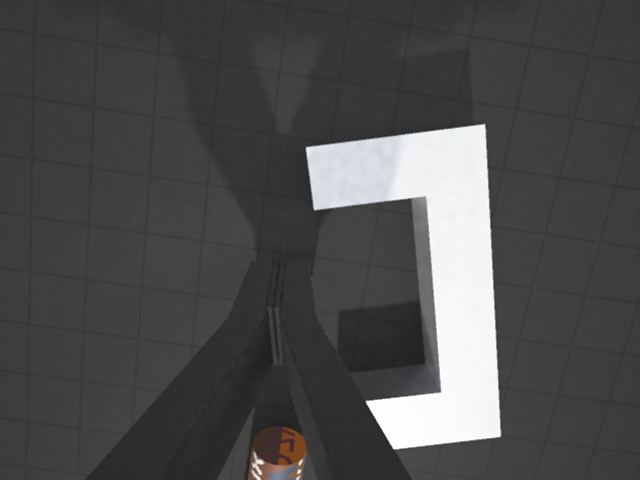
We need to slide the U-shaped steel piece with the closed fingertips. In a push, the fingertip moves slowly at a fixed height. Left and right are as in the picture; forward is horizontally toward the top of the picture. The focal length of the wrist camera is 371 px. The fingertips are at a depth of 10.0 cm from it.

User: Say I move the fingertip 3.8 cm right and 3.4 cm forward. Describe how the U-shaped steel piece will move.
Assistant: It slides, and turns clockwise by about 30° (seen from above).

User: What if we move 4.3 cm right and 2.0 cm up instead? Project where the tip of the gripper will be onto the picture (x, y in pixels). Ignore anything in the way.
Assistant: [470, 314]

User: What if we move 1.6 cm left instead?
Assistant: [222, 289]
